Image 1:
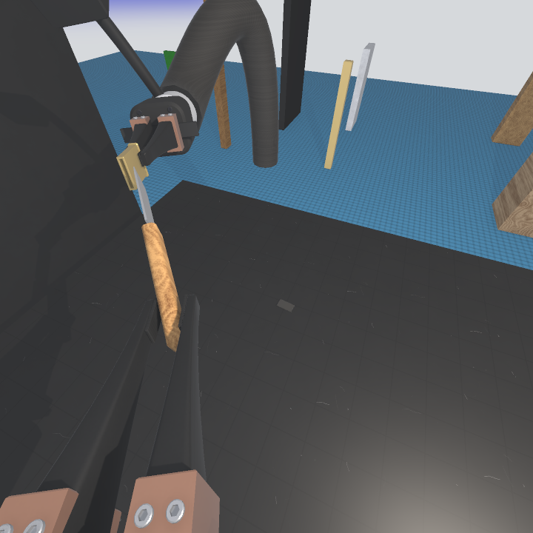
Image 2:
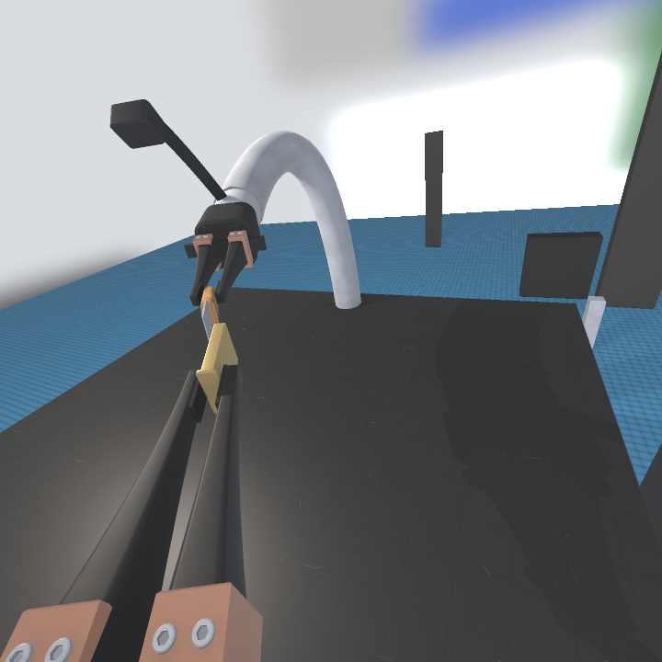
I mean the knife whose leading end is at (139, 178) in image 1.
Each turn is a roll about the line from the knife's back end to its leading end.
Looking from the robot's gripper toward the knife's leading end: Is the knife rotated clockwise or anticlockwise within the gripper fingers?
Clockwise
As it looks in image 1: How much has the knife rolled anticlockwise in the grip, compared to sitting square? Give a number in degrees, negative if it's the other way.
-3
